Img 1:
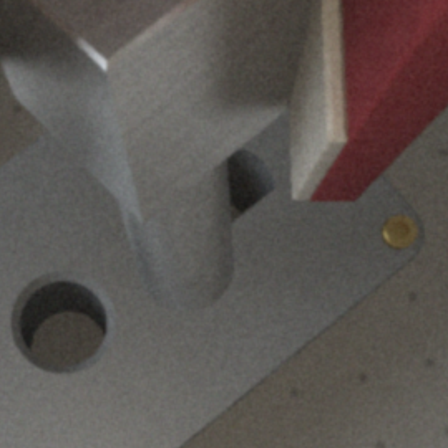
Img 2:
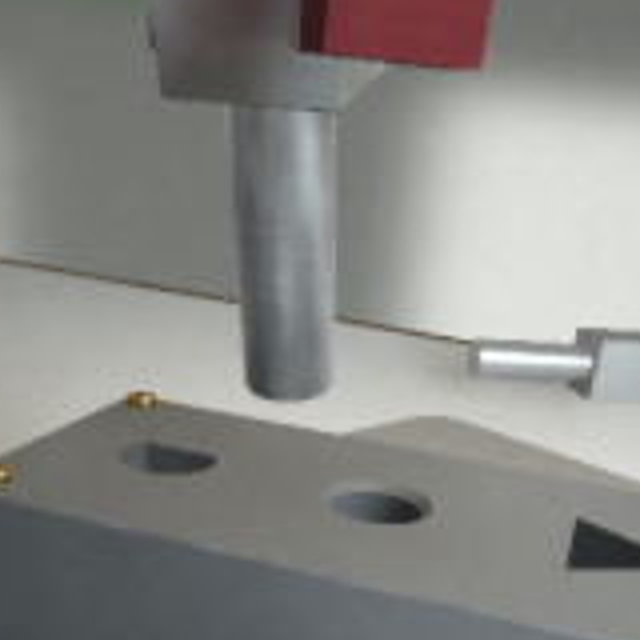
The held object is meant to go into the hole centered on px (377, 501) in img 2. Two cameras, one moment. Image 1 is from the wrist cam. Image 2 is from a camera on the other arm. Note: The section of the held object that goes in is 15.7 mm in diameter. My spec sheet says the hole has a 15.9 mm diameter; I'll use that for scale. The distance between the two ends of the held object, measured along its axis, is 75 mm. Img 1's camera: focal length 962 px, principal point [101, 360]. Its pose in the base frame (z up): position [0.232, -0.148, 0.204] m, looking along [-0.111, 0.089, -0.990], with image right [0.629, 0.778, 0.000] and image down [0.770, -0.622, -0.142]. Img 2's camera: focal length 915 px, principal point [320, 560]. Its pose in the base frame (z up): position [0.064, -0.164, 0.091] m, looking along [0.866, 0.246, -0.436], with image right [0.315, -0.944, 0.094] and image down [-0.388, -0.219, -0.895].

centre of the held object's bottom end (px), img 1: [186, 268]
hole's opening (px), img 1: [63, 321]
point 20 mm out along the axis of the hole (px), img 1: [58, 299]
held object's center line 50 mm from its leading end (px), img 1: [153, 80]
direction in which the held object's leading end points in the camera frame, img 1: [0.16, 0.35, 0.92]
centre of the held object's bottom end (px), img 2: [289, 379]
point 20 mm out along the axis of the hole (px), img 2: [392, 384]
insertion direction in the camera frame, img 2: [-0.09, 0.90, 0.44]
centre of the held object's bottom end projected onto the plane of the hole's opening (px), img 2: [282, 463]
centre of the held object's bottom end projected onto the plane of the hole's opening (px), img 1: [178, 288]
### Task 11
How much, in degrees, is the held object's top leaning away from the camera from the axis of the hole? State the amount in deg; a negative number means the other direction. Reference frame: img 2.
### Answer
-15
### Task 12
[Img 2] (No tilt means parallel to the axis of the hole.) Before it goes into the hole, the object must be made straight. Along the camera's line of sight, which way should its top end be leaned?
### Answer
Away from the camera
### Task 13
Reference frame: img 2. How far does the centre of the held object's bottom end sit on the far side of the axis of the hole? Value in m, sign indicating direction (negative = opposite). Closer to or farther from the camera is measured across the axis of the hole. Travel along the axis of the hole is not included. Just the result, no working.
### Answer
+0.0135
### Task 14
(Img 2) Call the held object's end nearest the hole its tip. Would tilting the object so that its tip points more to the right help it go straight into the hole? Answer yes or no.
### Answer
no
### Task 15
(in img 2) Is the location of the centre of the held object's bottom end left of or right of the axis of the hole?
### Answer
left
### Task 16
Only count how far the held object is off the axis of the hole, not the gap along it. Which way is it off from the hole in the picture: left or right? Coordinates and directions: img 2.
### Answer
Left
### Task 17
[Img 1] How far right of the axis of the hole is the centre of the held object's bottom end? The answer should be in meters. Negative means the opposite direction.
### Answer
+0.0208
